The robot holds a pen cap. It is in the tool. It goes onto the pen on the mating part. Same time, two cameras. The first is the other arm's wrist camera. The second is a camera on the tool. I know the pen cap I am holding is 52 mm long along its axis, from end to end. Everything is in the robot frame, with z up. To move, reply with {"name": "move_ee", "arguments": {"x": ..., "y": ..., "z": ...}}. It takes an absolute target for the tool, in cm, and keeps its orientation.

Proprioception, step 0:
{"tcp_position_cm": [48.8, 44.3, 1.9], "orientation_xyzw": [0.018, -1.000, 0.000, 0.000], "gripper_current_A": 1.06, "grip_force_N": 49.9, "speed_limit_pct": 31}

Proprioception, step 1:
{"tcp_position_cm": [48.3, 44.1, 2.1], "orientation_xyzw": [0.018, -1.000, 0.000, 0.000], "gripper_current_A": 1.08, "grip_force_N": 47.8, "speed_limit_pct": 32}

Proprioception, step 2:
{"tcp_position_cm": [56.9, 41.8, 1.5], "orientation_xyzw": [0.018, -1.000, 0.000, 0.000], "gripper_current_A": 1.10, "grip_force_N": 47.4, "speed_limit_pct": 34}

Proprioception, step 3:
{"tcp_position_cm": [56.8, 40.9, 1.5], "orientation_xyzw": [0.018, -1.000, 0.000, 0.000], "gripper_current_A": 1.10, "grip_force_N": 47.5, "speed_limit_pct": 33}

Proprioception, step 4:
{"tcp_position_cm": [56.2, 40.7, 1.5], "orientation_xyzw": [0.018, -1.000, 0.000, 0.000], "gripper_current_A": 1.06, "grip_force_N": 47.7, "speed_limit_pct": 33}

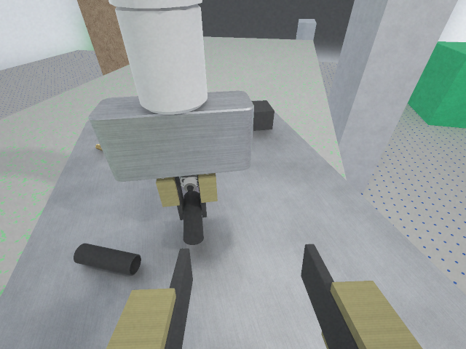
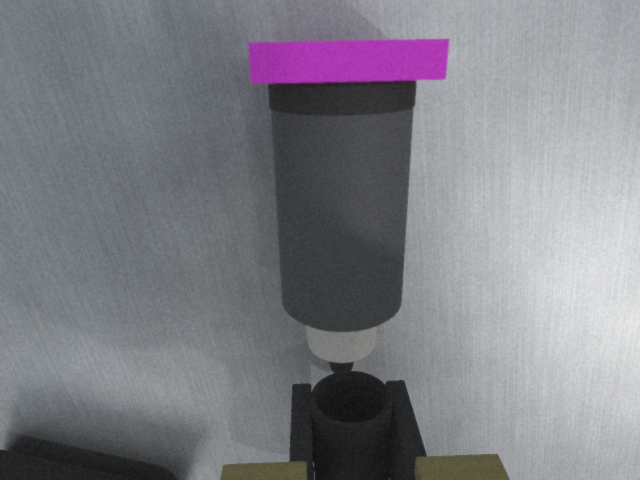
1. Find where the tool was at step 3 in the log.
[56.8, 40.9, 1.5]

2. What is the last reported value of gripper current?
1.06 A

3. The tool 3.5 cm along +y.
{"name": "move_ee", "arguments": {"x": 56.2, "y": 44.2, "z": 1.5}}
